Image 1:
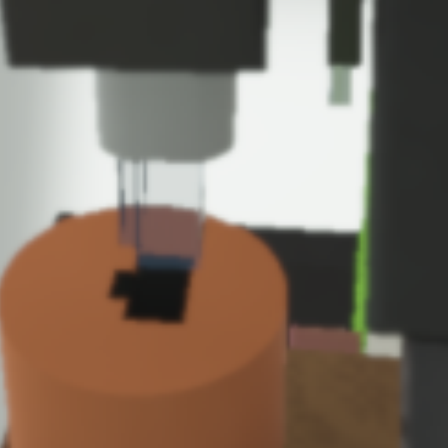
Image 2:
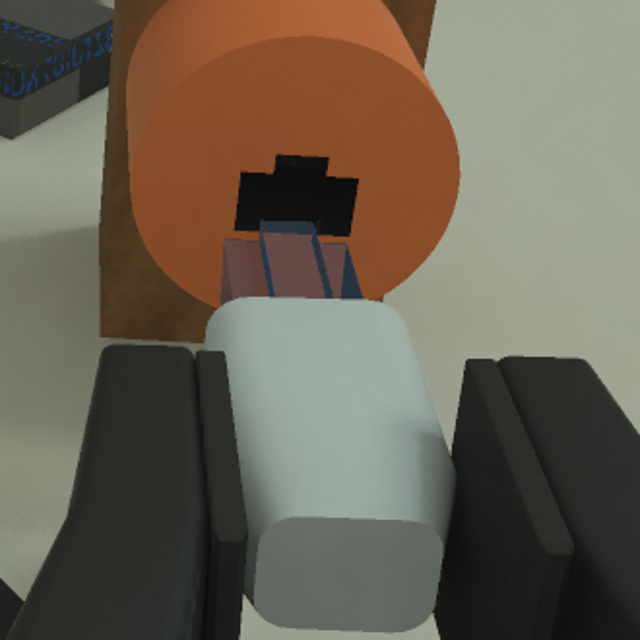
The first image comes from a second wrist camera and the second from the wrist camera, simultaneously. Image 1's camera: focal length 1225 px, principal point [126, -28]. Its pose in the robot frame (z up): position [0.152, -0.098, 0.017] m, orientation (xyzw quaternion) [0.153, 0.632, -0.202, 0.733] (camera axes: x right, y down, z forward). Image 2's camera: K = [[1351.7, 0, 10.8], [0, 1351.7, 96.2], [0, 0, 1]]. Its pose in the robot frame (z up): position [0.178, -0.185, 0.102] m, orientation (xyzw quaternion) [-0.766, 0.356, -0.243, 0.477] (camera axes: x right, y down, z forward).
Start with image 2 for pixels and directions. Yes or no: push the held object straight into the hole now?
No. Roll the held object 3 degrees clockwise, as seen from its tail end. Move the held object 2.8 mm right and 1.2 mm toward the camera. Then push it straight in.
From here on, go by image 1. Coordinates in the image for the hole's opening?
[159, 287]
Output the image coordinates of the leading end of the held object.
[172, 235]
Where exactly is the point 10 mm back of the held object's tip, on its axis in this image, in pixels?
[170, 159]
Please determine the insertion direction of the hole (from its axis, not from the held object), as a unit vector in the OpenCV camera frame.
[0.04, 0.91, 0.42]
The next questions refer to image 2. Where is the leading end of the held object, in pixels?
[282, 268]
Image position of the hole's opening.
[295, 204]
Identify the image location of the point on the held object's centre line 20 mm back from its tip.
[309, 398]
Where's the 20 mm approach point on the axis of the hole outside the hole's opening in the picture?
[325, 316]
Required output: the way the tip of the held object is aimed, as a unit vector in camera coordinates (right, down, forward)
[0.07, -0.43, 0.90]
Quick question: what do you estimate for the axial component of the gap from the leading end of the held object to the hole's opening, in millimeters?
9.3
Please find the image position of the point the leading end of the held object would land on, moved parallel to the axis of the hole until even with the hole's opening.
[271, 220]
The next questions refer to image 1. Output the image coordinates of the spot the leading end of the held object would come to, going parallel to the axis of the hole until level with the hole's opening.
[174, 302]
